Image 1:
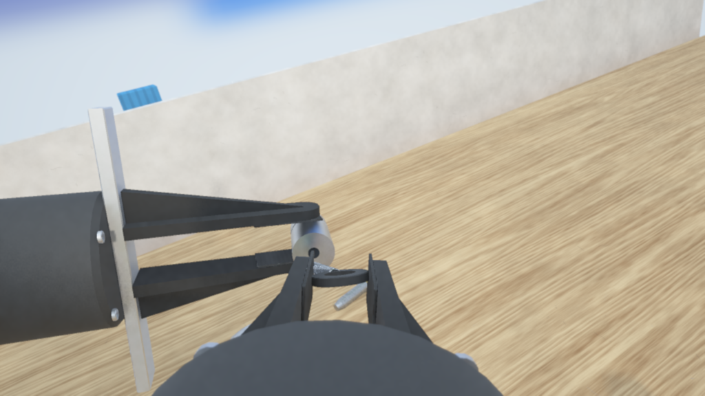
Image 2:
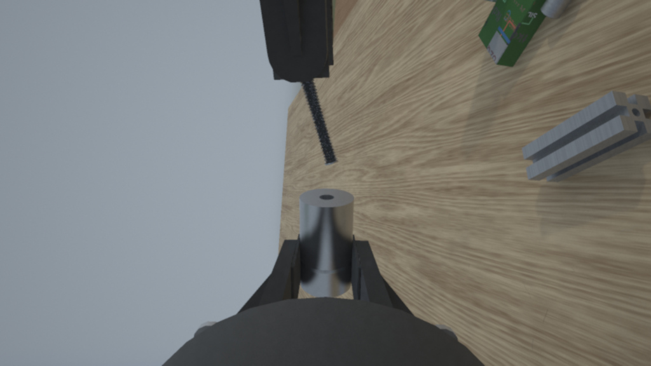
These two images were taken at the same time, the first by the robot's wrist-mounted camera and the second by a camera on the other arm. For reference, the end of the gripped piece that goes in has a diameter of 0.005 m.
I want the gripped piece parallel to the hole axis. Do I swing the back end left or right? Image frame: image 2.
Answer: Right
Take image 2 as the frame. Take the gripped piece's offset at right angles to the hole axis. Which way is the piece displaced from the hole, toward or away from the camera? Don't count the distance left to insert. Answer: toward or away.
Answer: toward
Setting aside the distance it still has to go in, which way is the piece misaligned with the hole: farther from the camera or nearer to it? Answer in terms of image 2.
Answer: Nearer
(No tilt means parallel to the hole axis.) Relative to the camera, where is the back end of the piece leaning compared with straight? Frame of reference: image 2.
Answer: Away from the camera
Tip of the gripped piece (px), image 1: [314, 267]
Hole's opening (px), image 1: [313, 253]
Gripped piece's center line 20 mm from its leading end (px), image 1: [326, 272]
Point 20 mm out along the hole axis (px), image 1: [317, 271]
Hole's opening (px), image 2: [326, 197]
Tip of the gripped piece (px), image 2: [331, 163]
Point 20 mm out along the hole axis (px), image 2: [327, 141]
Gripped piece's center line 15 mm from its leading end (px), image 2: [319, 120]
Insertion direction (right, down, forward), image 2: [-0.01, 0.95, 0.31]
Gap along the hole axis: 13 mm
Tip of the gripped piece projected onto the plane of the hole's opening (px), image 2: [331, 198]
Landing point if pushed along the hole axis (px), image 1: [312, 256]
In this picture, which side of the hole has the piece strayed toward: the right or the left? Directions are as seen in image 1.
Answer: It has strayed toward the left.
